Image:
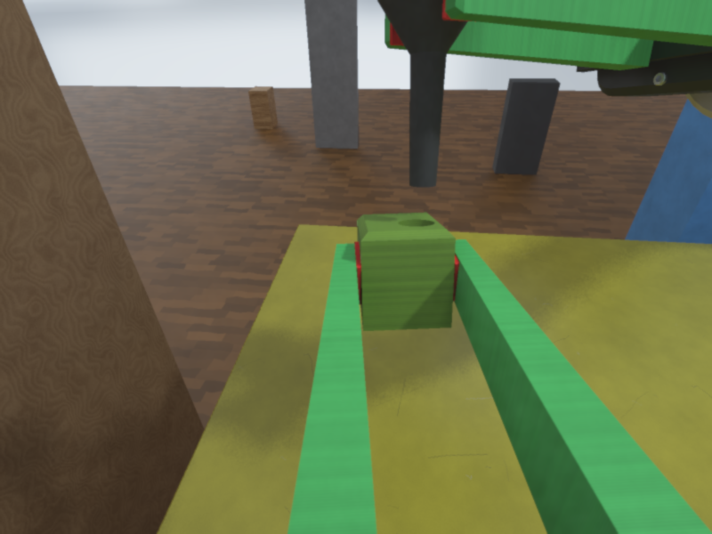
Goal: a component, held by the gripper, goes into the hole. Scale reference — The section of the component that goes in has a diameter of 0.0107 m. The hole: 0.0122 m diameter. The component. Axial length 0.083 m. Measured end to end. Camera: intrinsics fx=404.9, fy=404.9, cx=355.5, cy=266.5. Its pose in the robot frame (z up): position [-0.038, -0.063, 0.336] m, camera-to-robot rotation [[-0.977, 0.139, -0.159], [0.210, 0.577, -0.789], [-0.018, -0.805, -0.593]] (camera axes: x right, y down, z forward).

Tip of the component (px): (422, 185)
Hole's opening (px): (416, 222)
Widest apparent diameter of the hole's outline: 37 px
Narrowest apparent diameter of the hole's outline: 7 px
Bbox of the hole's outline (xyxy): [398, 219, 434, 226]
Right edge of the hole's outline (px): (434, 222)
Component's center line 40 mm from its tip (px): (428, 46)
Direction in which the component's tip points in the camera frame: [0.01, 0.94, 0.34]
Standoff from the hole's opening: 12.2 mm
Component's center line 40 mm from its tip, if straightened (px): (425, 48)
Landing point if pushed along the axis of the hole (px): (422, 222)
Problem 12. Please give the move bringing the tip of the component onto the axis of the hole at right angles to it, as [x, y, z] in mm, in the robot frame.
[2.0, 0.1, 0.2]
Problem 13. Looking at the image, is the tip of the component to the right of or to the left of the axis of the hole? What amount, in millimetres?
Right, 1.9 mm
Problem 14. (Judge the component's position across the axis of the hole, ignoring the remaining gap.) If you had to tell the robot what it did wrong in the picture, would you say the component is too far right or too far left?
I'd say it's too far right.
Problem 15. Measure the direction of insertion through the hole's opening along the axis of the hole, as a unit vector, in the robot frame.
[0.06, 0.32, -0.94]
